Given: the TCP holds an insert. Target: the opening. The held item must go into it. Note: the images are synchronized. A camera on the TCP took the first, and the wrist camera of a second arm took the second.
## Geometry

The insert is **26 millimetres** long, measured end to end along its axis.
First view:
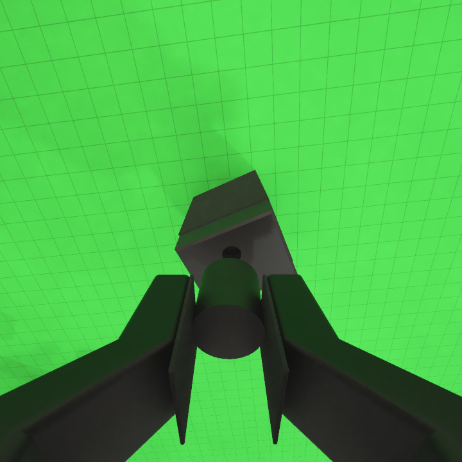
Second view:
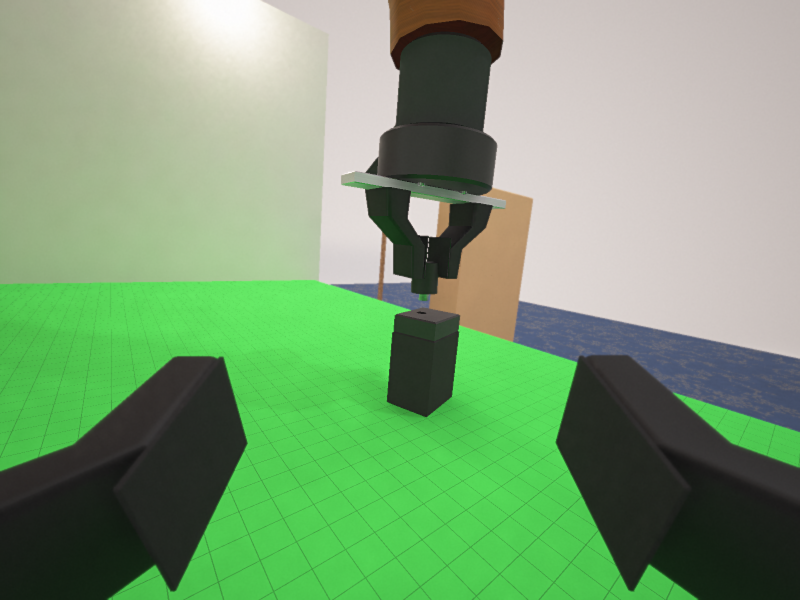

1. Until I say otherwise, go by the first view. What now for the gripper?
Swing the insert's back end 2° to the right, pivoting on its leading end. Move the insert 1 mm to the right and 2 mm nearer to the camera. Then slide it straight in.
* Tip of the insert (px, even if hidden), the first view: (230, 272)
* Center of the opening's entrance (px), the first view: (231, 254)
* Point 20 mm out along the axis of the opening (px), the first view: (232, 289)
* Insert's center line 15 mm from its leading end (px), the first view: (229, 303)
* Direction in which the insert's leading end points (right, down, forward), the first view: [0.04, -0.43, 0.90]
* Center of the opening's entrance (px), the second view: (421, 312)
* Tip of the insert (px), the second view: (423, 300)
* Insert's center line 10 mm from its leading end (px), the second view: (424, 285)
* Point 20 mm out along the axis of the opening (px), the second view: (424, 284)
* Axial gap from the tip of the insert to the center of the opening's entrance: 9 mm
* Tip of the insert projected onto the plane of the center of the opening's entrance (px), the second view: (422, 313)
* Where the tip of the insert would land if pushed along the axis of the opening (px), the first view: (230, 258)
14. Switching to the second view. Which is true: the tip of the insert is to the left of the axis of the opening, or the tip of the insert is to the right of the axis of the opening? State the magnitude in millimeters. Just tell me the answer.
Right, 1 mm
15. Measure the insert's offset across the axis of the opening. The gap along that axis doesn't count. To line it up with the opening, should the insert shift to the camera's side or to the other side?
the other side
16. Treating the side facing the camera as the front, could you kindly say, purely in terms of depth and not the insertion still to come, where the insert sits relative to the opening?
In front of it
